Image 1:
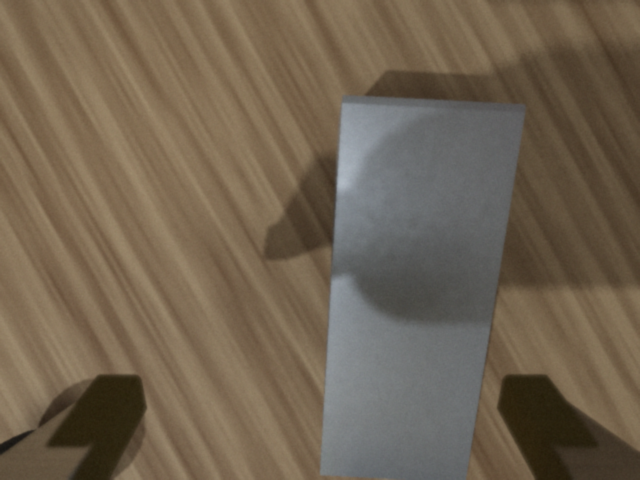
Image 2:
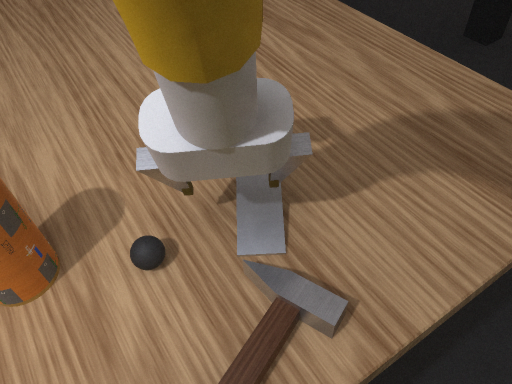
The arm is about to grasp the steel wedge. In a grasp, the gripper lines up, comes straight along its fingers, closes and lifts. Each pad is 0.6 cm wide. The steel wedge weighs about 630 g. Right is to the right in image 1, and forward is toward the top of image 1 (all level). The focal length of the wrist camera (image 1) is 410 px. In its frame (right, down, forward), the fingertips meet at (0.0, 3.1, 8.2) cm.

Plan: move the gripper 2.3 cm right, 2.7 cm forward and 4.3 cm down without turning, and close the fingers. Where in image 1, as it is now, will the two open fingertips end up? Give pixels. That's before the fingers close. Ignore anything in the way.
(279, 247) and (512, 247)

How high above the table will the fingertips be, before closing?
0.7 cm

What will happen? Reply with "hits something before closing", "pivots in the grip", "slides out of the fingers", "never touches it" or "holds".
holds

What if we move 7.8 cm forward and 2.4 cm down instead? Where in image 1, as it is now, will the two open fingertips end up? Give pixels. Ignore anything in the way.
(182, 52) and (460, 51)

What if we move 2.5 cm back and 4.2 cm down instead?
(204, 420) and (438, 421)

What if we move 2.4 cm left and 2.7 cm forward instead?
(22, 256) and (377, 256)

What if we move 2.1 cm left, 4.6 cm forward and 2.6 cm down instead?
(106, 180) and (377, 179)
